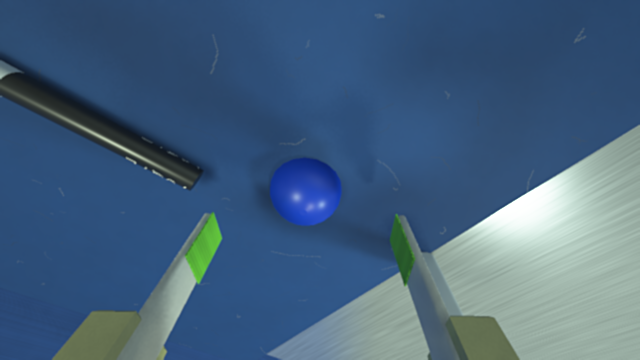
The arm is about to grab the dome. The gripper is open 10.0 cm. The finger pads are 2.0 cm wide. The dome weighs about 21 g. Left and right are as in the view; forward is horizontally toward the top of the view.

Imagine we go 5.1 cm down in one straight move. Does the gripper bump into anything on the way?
Yes.
